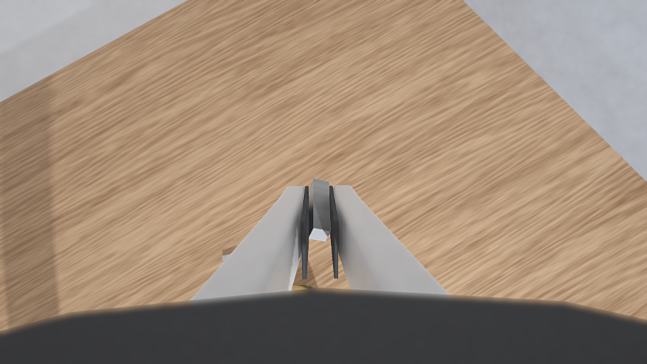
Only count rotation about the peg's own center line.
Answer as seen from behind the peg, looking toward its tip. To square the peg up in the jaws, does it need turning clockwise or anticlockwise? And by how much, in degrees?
Anticlockwise, 19 deg
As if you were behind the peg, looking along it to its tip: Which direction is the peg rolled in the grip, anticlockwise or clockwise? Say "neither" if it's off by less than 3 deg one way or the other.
Clockwise
